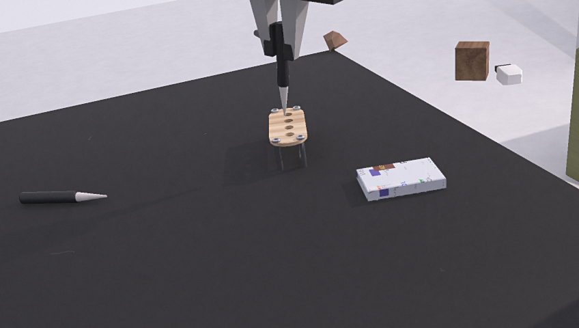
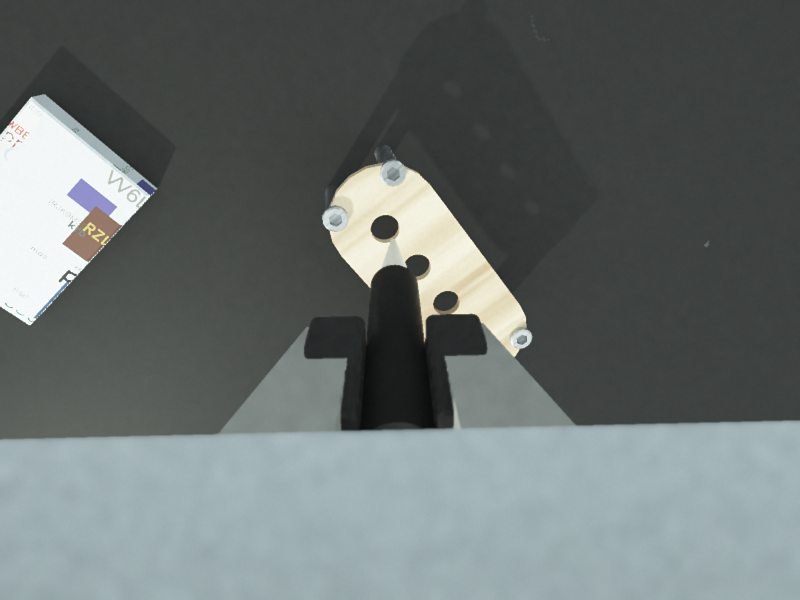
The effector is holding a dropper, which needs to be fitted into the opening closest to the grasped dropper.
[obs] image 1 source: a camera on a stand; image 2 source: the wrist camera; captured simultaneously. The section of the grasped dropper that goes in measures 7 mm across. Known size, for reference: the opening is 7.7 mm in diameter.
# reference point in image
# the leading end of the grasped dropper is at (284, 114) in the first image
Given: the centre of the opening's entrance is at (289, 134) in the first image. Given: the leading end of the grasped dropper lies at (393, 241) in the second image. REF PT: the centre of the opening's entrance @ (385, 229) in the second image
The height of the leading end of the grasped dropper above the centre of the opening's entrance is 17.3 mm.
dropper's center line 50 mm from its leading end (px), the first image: (282, 51)
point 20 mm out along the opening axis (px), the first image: (286, 110)
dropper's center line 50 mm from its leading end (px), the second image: (395, 357)
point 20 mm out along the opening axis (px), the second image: (394, 257)
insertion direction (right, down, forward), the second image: [-0.13, -0.44, 0.89]
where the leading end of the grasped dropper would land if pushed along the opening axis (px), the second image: (385, 218)
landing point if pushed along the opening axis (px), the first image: (287, 135)
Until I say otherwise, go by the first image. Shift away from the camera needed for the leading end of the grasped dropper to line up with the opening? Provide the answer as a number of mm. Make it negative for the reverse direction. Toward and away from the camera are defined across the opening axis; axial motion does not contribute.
2.1
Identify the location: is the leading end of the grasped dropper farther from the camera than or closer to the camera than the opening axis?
closer
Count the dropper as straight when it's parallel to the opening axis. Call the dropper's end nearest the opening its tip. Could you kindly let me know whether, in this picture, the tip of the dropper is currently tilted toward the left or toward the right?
The tip is tilted toward the left.
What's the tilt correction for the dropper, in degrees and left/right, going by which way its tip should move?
5° right
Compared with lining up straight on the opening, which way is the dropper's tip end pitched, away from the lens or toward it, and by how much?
Away from the lens, 4°
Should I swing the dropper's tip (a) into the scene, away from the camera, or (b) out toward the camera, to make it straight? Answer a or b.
b
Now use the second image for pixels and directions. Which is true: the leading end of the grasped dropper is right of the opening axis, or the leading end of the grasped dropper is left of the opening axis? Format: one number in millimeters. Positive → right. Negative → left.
0.9
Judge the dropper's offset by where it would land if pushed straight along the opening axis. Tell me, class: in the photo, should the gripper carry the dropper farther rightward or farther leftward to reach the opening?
It should carry it farther leftward.
